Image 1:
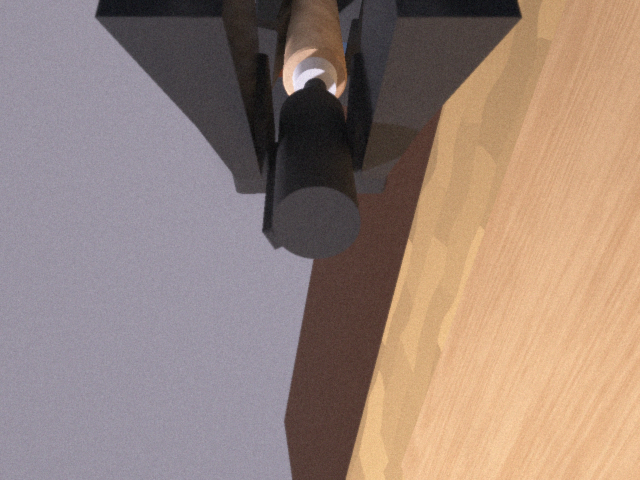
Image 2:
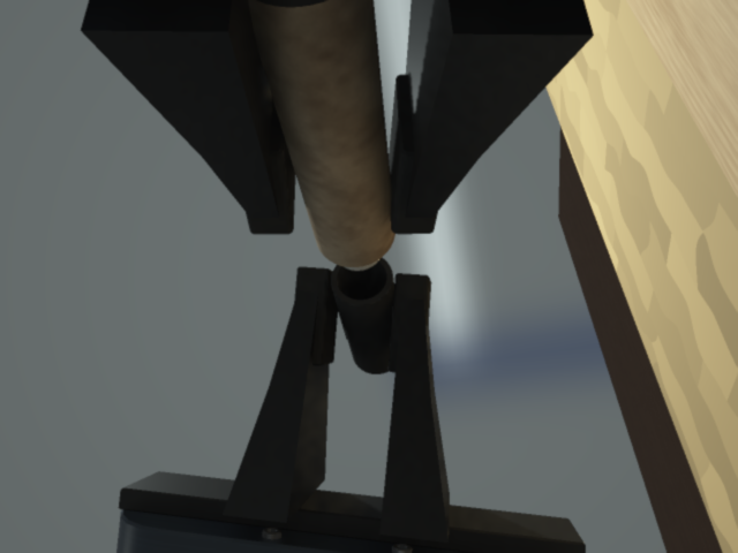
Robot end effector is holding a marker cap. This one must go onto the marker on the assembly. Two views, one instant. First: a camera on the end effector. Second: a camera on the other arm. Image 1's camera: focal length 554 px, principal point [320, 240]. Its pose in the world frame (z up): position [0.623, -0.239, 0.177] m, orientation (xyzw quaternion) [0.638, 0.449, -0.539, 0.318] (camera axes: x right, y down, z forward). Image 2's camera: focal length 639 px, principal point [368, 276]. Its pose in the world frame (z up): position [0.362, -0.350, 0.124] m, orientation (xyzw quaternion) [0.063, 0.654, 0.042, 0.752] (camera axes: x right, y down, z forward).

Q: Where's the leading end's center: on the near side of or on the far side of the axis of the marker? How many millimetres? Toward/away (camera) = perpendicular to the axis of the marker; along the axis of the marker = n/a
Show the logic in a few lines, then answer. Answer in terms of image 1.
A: Image 1: leading end at [312, 117], marker at [315, 96]
Image 2: leading end at [361, 277], marker at [360, 259]
Let g be the gap along the axis, d the offset away from image 1's camera, and s the offset to the right in image 1
s ≈ -1.0 mm
In image 1 it looks 5.6 mm out along the axis: 0.41 g + 0.91 d + 0.01 s = 5.6
In image 2 it looks 5.0 mm out along the axis: 0.51 g - 0.82 d + 0.26 s = 5.0
Solving: g = 11.7 mm, d = 0.9 mm
=> Far side, 0.9 mm
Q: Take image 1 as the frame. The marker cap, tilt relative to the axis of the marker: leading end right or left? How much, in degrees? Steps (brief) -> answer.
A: Leading end at [312, 117]
30 mm back along its center line: [314, 175]
If it were straight, that would be at [312, 178]
The difference has a component of 1.9 px right
At about 4.5 px/mm, that's 1.9 / 4.5 = 0.4 mm
Its rear end leans asin(0.4 / 30) = 1° that way, so its leading end points left
=> Left, 1°
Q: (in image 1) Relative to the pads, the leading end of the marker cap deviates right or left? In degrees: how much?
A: Left, 1°
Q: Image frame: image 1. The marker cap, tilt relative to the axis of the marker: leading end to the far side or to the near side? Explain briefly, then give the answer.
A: If it were straight, the marker cap would be seen about 26° from end-on
It's seen about 25° from end-on
Its rear end leans 26 - 25 = 1° to the near side, so its leading end points to the far side
=> Far side
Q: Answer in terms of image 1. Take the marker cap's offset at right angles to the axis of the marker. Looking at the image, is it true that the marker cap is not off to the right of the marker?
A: Yes
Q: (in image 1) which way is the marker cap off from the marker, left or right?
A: left
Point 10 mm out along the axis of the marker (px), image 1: [315, 111]
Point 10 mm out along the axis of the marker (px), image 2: [364, 278]
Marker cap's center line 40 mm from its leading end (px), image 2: [374, 339]
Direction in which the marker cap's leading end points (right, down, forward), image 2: [-0.10, -0.51, -0.86]
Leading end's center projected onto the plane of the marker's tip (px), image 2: [357, 256]
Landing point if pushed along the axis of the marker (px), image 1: [311, 99]
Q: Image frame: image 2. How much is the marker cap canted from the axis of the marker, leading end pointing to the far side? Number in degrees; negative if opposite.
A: 2
